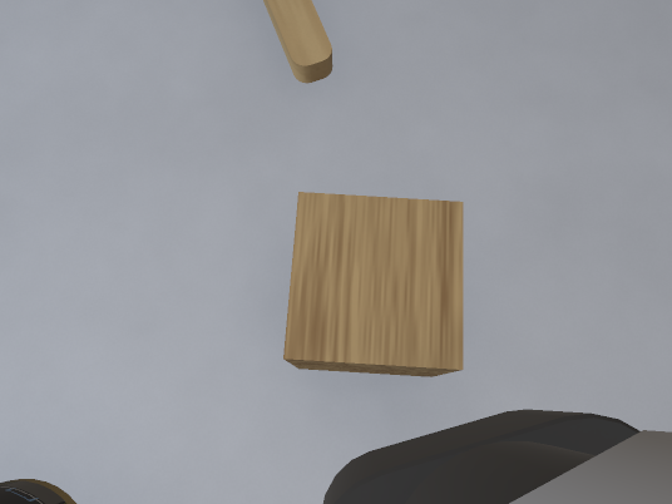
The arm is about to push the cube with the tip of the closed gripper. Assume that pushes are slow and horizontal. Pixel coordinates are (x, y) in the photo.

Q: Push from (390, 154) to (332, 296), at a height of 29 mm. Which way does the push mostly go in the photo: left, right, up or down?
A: down

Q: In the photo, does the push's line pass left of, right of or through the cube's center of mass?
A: Left of it

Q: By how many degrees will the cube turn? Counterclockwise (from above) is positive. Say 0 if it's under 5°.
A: 26
